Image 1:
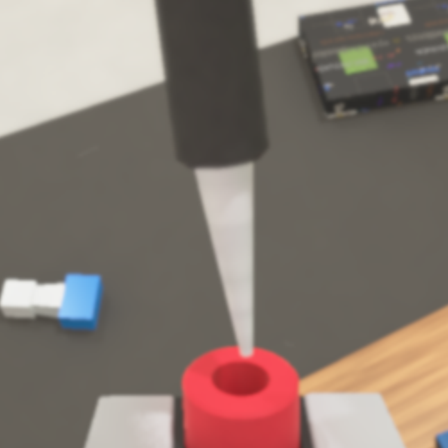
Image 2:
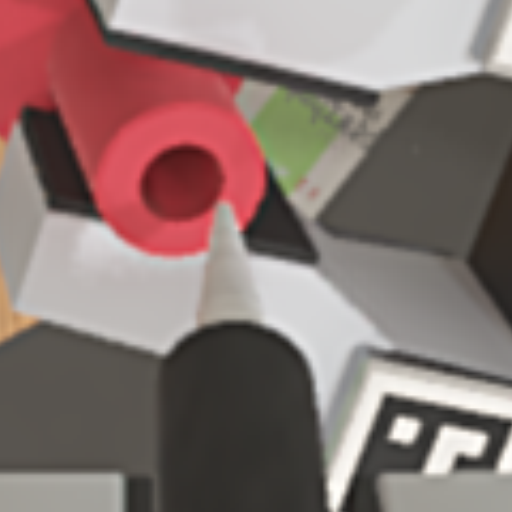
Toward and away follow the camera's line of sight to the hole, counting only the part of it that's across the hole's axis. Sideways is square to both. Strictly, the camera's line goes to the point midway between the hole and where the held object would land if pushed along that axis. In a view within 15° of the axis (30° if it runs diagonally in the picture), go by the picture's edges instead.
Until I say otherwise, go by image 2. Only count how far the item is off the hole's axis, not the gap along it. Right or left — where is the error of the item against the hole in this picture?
Right

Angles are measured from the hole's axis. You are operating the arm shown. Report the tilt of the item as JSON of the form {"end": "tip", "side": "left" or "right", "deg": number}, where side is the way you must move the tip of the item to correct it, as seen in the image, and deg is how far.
{"end": "tip", "side": "left", "deg": 11.5}

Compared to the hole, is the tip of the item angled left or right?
Right.

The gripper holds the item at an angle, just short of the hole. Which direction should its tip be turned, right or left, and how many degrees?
Left, 11.5 degrees
